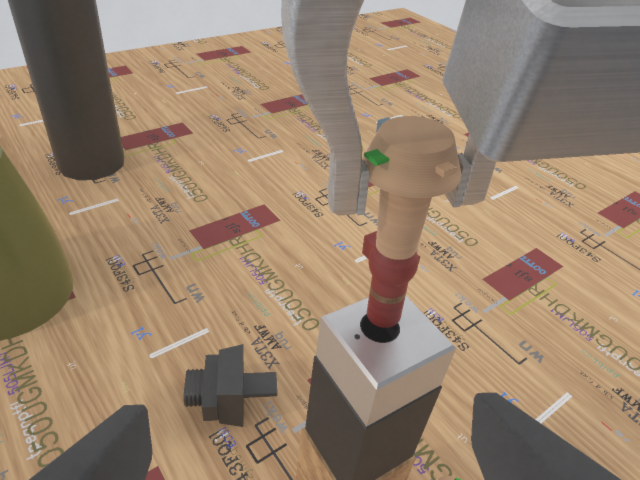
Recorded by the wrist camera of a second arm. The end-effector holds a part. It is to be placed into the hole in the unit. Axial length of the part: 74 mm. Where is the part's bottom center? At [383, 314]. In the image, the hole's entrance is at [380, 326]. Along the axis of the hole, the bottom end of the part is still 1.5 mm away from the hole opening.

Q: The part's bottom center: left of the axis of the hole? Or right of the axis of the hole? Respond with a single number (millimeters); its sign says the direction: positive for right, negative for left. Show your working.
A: Bottom at [383, 314], hole at [380, 326]
Gap along the axis ≈ 1.5 mm
Pushed straight in, it lands at [382, 317]
Its miss has a component of 0.6 px right
Scale that way ≈ 2.77 px/mm
Offset = 0.6 / 2.77 = 0.2 mm
Answer: 0.2
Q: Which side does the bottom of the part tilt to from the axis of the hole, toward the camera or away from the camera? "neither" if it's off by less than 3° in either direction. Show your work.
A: Bottom at [383, 314]
50 mm back along its center line: [403, 205]
If it were straight, that would be at [410, 205]
The difference has a component of 1.6 px toward the camera
At about 1.92 px/mm, that's 1.6 / 1.92 = 0.8 mm
Its back end leans asin(0.8 / 50) = 1° that way, so its bottom points away from the camera
Answer: neither
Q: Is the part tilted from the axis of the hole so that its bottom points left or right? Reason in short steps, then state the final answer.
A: Bottom at [383, 314]
50 mm back along its center line: [403, 205]
If it were straight, that would be at [410, 205]
The difference has a component of 6.9 px left
At about 3.35 px/mm, that's 6.9 / 3.35 = 2.1 mm
Its back end leans asin(2.1 / 50) = 2° that way, so its bottom points right
Answer: Right
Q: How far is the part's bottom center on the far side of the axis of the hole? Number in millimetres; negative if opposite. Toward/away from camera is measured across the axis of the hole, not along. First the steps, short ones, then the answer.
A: Bottom at [383, 314], hole at [380, 326]
Gap along the axis ≈ 1.5 mm
Pushed straight in, it lands at [382, 317]
Its miss has a component of 9.6 px away from the camera
Scale that way ≈ 2.07 px/mm
Offset = 9.6 / 2.07 = 4.6 mm
Answer: 4.6
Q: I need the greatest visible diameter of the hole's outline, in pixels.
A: 37 px
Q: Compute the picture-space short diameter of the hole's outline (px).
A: 27 px
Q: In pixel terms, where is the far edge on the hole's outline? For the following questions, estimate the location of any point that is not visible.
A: [383, 313]
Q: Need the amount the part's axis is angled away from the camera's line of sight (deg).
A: 41°
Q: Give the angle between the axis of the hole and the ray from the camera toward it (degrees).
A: 41°
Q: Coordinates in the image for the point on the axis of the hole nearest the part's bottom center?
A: [380, 323]
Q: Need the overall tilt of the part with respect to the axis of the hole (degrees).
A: 3°
